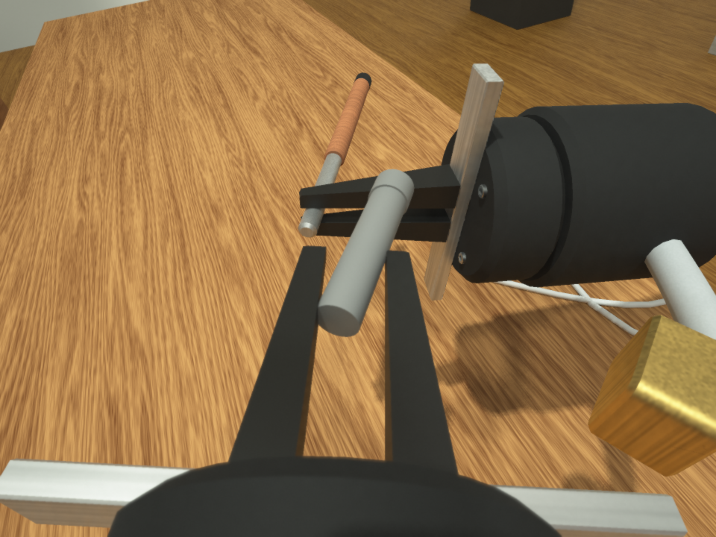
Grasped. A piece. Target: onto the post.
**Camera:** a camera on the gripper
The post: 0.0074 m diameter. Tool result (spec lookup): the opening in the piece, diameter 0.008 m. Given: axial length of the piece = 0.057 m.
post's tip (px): (306, 232)
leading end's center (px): (394, 185)
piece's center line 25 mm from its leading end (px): (373, 234)
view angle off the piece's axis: 36°
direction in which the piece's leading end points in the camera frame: [0.30, -0.68, 0.67]
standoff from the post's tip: 1.8 mm
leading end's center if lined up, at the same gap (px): (305, 235)
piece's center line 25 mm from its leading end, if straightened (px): (386, 235)
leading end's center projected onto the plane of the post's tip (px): (395, 182)

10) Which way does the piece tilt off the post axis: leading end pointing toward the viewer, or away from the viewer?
toward

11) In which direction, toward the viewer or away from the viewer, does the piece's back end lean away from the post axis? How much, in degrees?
2° away

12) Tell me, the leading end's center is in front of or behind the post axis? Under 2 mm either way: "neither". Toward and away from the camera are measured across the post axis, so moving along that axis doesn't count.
in front

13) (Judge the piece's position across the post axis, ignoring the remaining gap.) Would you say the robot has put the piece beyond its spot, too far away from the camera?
No

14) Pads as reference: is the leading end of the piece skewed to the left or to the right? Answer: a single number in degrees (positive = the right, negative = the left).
+15

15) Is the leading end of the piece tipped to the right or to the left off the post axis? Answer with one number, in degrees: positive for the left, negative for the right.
-8

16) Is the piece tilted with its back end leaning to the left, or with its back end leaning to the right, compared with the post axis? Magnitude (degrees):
8° left

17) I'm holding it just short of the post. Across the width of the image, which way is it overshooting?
To the right.

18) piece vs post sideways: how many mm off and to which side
25.0 mm, right
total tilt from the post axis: 8°
